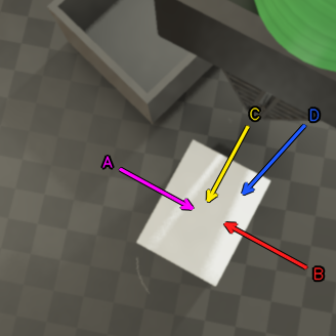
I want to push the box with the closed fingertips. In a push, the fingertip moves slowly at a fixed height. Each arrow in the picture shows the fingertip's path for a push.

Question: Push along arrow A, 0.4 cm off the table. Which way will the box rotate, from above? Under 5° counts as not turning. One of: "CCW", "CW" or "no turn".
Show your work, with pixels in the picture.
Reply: The push goes from (120, 169) to (191, 207).
In the picture, it goes mostly right.
The center of mass is at (202, 212).
The push's line passes through the center of mass.
Pushing right, through the center of mass, slides it with almost no turn.
Answer: no turn
